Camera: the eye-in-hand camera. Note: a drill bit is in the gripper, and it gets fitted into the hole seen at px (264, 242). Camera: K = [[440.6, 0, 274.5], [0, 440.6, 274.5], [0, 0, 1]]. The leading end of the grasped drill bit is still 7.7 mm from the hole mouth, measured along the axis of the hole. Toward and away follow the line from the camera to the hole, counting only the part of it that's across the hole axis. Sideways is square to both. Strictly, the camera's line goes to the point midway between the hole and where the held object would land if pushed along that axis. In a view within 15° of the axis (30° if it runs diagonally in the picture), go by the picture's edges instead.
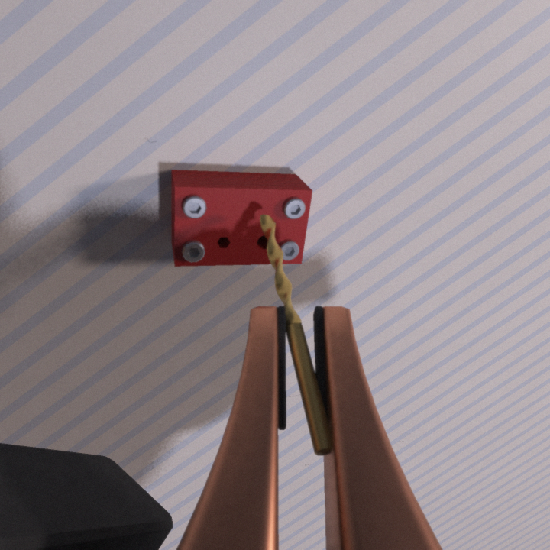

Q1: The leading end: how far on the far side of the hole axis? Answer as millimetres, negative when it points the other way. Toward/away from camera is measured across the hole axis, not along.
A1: -10.8

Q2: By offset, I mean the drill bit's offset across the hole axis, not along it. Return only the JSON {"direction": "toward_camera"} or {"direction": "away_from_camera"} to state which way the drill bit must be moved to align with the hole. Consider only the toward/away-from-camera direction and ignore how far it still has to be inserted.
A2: {"direction": "away_from_camera"}

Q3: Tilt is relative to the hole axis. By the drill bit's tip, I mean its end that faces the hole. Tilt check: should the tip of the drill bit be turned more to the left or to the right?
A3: left

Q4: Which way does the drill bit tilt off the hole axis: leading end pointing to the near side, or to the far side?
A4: Near side
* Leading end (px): (266, 217)
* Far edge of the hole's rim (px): (268, 248)
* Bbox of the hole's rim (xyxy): [257, 235, 272, 249]
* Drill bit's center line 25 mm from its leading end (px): (284, 288)
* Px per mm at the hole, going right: 3.2
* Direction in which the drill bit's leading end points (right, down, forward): [-0.19, -0.80, 0.57]
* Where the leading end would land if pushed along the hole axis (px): (260, 208)
